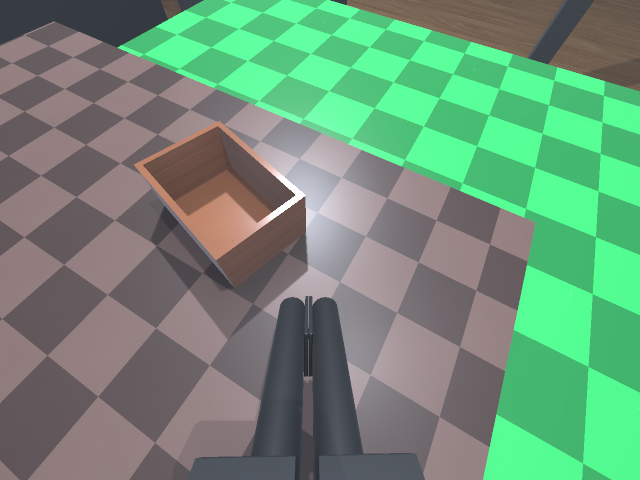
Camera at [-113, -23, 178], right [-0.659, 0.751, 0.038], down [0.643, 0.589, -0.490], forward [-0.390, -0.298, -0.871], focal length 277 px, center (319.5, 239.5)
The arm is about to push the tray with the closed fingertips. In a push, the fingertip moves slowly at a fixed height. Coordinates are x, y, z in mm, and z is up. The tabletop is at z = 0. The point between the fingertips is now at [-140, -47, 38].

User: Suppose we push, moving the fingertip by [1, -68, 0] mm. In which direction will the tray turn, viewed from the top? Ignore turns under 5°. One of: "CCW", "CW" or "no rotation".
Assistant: CW
